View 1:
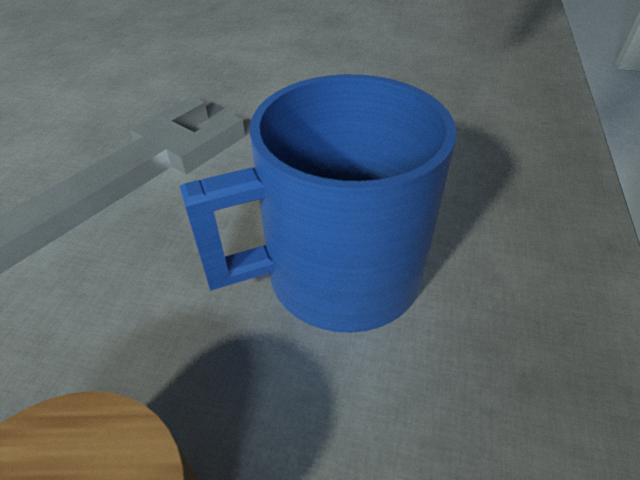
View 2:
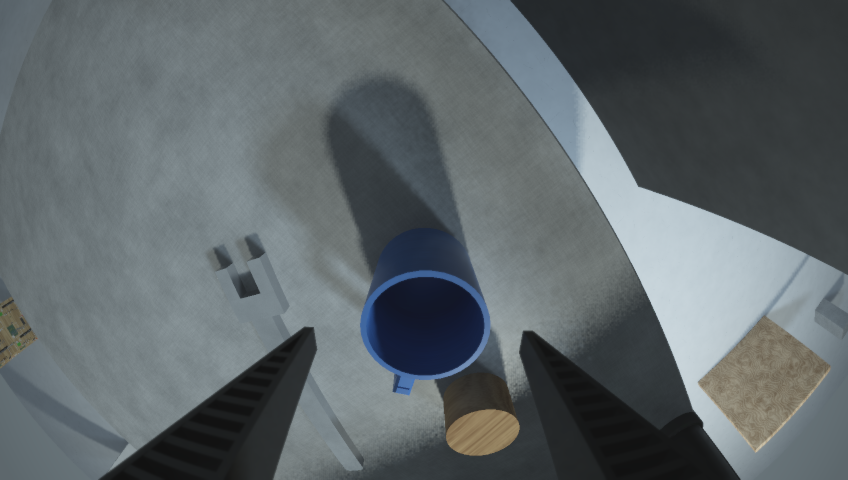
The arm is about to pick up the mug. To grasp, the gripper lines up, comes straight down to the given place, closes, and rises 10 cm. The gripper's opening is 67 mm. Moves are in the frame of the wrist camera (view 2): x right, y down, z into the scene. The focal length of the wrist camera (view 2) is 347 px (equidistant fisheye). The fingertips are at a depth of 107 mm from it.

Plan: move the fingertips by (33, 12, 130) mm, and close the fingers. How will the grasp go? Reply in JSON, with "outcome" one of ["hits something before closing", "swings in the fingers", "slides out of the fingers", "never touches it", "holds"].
{"outcome": "holds"}

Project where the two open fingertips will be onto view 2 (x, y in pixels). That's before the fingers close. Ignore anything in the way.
(420, 304) and (514, 304)
